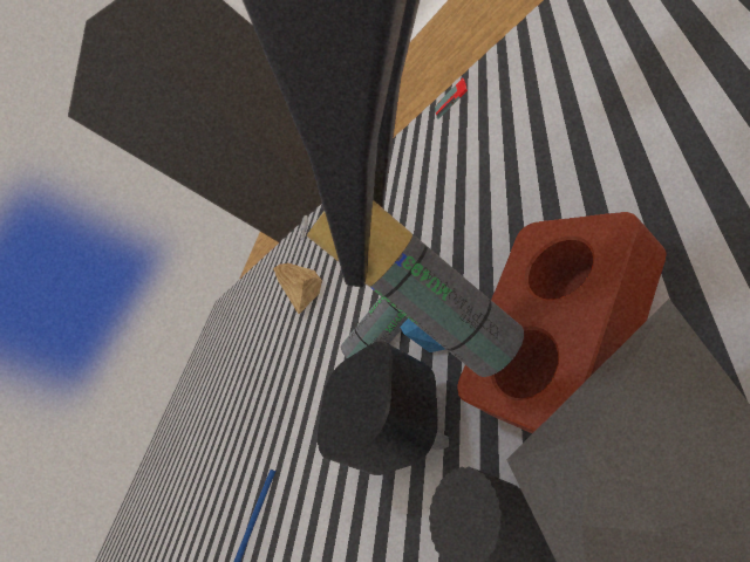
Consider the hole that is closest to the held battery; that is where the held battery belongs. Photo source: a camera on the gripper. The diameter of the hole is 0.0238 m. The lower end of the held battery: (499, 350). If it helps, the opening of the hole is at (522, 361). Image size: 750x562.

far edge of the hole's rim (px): (499, 347)
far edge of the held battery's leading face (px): (486, 343)
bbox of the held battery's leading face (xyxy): [475, 324, 524, 377]
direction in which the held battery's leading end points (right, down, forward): [0.77, 0.63, 0.13]
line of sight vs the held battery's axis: 63 deg
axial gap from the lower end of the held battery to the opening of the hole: 10.2 mm
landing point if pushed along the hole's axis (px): (518, 362)

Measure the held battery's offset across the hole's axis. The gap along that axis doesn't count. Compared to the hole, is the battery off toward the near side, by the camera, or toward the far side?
Toward the far side, 1.3 mm.

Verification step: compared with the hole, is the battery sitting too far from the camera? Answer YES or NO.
YES

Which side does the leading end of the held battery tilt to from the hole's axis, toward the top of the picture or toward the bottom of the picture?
down

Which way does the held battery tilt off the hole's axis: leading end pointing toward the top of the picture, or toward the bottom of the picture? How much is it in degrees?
7 deg down

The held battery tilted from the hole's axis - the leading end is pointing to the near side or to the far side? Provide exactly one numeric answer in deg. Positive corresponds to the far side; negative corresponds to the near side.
-19

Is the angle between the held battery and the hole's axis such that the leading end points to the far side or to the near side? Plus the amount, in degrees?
19 deg to the near side
